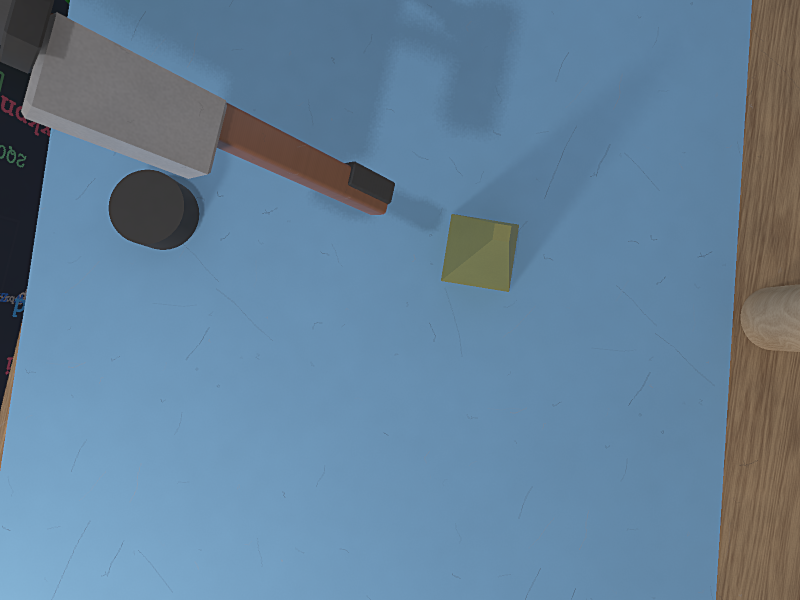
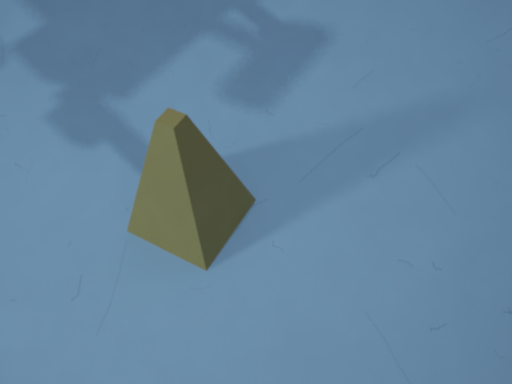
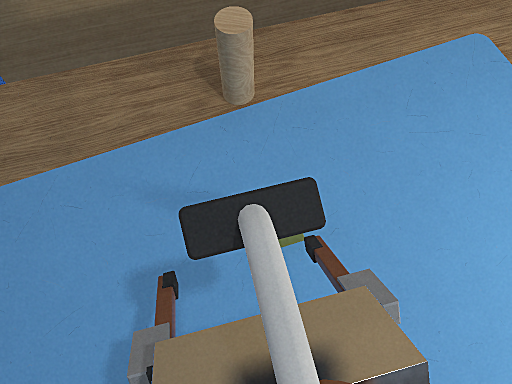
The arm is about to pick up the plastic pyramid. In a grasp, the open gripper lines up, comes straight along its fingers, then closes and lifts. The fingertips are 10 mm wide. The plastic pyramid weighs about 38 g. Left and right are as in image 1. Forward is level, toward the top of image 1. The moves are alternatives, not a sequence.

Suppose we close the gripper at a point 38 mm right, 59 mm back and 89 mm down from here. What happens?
It's held firmly, and lifts cleanly.

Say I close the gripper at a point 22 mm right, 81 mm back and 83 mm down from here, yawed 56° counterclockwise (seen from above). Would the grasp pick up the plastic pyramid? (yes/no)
no

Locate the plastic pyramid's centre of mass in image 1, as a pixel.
(485, 247)

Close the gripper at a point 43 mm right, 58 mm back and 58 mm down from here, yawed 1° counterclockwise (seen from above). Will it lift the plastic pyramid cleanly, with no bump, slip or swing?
Yes.

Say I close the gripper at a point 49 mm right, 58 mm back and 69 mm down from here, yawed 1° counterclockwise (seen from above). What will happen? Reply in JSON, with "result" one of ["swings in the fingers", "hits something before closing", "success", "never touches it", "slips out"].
{"result": "success"}

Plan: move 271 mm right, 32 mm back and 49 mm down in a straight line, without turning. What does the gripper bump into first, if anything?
The wooden cylinder

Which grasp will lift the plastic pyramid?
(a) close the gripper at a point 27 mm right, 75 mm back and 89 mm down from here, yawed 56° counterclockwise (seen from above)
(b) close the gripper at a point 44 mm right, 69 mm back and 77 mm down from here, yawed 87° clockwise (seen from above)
(b)

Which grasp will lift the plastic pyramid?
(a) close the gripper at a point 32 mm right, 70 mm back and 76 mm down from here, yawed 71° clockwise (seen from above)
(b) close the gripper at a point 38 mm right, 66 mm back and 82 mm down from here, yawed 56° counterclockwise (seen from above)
(a)

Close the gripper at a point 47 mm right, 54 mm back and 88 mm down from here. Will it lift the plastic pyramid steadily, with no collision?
Yes.
